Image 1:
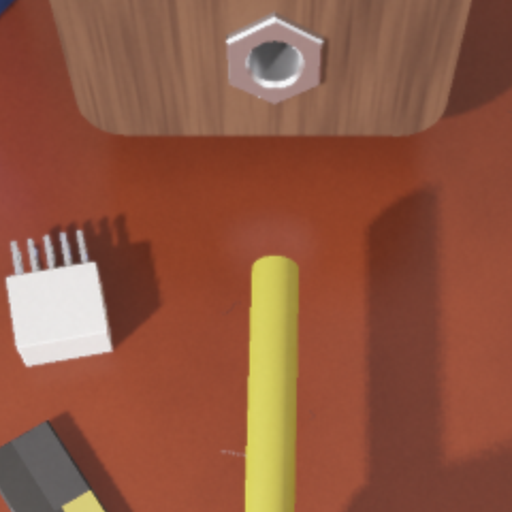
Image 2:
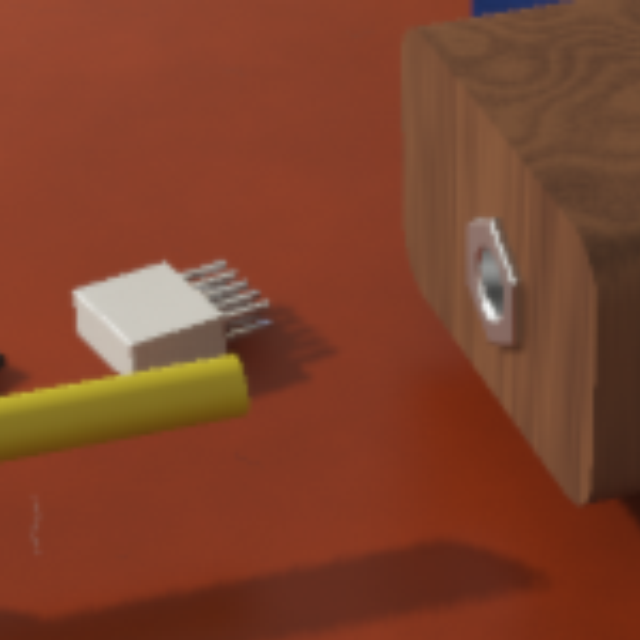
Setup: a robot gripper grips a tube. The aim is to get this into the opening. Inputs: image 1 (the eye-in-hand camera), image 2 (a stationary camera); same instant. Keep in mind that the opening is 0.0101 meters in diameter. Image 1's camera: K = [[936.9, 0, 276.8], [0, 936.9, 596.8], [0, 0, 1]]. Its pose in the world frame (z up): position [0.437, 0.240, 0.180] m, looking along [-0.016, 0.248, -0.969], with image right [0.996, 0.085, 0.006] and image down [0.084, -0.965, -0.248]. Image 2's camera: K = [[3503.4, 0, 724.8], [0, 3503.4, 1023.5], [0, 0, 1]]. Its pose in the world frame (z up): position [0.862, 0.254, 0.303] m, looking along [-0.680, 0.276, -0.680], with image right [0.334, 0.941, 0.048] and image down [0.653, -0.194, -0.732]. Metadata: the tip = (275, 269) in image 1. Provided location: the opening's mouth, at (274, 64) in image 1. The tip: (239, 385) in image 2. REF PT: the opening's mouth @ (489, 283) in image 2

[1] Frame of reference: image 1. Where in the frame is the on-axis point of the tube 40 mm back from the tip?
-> (271, 462)

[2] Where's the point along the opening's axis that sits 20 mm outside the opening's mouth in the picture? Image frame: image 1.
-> (274, 152)

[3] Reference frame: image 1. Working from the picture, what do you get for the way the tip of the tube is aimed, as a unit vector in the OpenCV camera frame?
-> [0.02, -0.97, 0.25]

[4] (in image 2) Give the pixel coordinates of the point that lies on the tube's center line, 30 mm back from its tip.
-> (38, 423)

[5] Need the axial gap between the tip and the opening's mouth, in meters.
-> 0.0393 m

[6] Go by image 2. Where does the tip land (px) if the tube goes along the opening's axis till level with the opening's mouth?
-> (489, 336)

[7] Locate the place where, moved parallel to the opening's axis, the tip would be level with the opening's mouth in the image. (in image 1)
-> (275, 99)

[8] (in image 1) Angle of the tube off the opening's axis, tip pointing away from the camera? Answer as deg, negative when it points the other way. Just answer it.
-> 0

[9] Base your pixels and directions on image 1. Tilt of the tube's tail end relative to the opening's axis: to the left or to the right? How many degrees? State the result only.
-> left, 1°

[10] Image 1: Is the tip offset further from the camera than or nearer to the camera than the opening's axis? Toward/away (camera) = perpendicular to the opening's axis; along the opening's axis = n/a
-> further
